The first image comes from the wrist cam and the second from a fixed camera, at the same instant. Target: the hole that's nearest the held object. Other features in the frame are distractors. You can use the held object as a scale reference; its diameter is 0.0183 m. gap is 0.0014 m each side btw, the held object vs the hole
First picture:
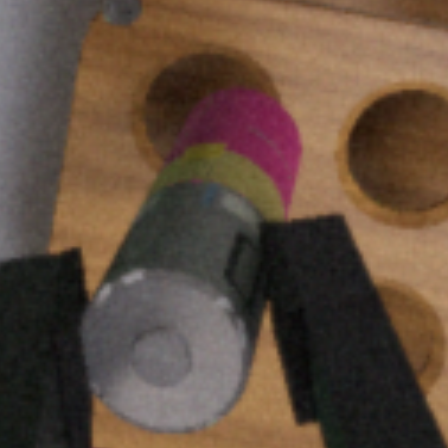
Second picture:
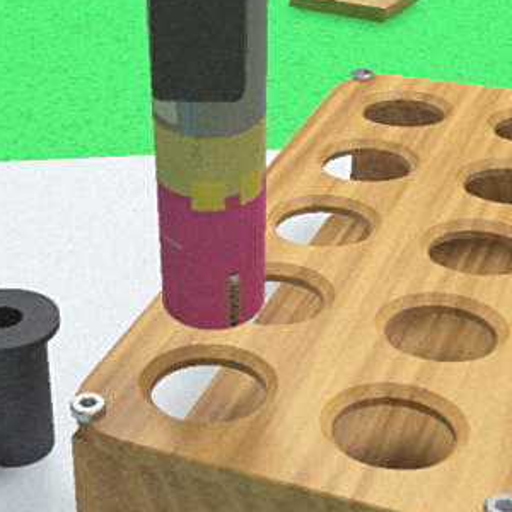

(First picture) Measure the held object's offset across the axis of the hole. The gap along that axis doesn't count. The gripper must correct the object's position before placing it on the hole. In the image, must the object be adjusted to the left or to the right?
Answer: To the left

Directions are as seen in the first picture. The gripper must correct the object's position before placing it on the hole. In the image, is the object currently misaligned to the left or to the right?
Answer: To the right

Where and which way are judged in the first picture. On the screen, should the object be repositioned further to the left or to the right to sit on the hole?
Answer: It should be repositioned further to the left.

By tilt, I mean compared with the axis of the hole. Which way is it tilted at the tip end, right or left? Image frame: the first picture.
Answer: right
